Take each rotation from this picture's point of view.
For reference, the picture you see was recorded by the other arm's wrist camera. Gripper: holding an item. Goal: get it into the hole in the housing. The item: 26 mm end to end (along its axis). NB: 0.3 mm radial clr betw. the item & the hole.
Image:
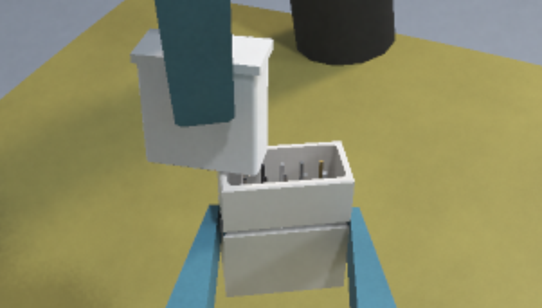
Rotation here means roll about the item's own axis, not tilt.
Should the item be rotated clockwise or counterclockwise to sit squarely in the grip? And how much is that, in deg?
Counterclockwise, 20°
